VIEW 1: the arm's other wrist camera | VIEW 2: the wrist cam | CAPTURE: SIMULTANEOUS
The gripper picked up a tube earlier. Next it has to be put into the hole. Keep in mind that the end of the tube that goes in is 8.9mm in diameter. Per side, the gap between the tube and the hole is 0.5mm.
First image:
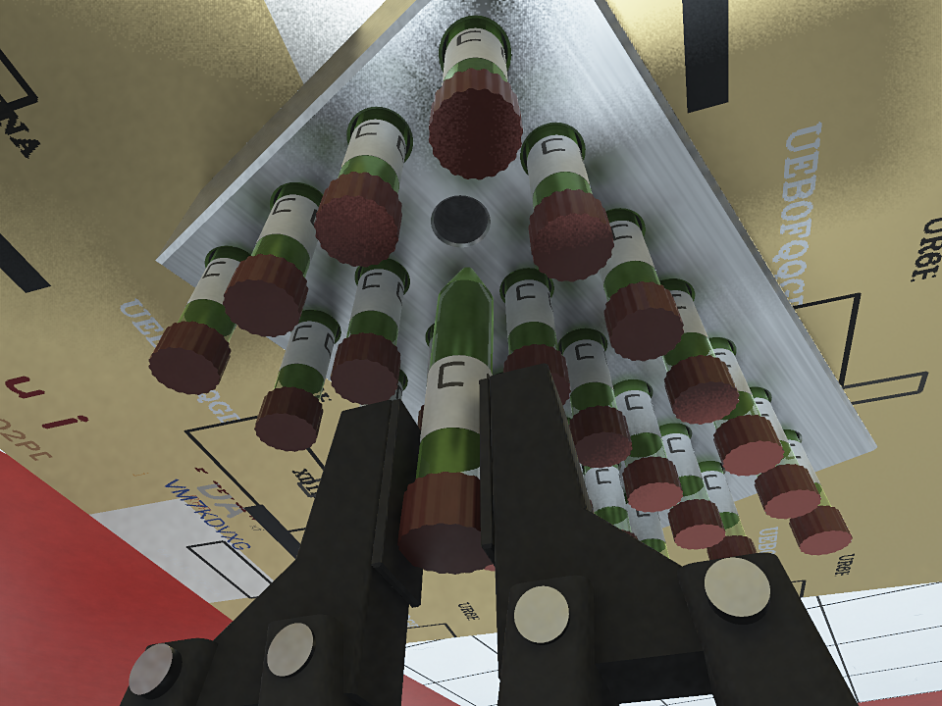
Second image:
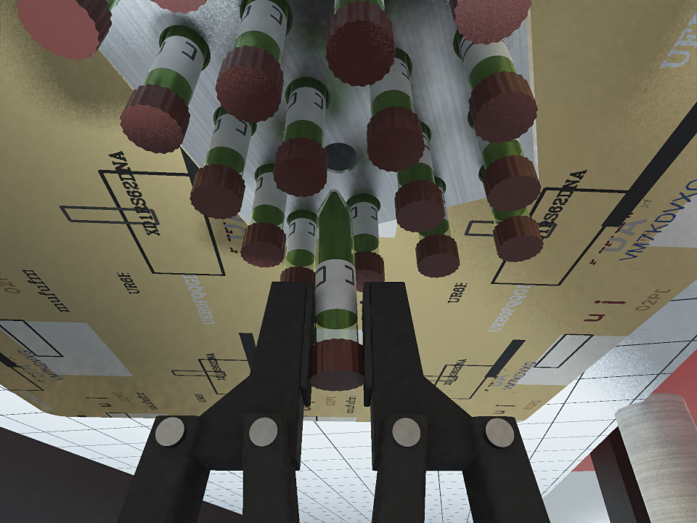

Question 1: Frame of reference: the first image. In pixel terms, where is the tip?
(467, 272)

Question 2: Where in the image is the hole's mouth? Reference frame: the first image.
(460, 222)

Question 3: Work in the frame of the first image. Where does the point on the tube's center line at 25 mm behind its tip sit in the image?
(460, 380)

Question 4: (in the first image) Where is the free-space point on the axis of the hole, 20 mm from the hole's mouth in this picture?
(458, 289)

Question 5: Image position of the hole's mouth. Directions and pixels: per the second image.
(338, 158)

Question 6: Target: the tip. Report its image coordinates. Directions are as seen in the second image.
(334, 191)

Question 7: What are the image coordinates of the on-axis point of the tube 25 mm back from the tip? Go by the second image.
(335, 271)

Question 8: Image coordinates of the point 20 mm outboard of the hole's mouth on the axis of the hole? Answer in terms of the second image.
(337, 211)

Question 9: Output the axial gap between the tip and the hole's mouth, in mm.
14.2

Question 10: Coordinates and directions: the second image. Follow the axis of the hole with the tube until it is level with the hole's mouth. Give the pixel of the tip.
(335, 154)

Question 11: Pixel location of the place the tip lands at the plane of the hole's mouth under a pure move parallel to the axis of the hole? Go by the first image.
(468, 226)

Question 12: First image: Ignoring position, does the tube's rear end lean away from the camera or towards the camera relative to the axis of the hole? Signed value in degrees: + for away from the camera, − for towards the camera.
0

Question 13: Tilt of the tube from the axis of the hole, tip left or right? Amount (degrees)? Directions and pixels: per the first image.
2° right

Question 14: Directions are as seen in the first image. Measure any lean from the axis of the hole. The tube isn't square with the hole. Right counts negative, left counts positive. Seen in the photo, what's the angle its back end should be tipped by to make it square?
-2°

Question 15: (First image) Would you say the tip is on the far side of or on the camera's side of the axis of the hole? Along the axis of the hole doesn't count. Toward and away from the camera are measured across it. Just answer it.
far side

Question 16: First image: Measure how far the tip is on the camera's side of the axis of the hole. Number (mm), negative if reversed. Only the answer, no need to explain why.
-0.9
